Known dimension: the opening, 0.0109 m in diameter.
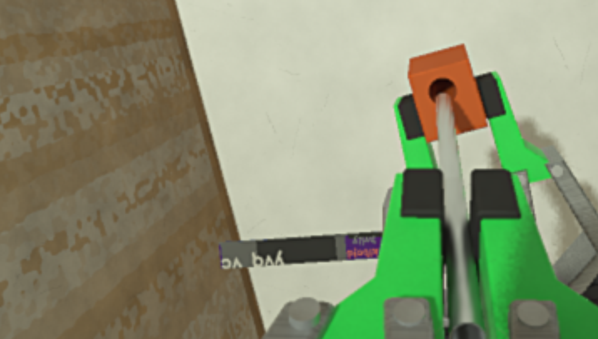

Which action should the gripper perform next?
It's lined up and straight, so slide it straight in.
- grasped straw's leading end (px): (443, 100)
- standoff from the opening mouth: 13 mm
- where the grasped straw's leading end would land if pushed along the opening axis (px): (442, 91)
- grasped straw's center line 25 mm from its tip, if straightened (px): (445, 123)
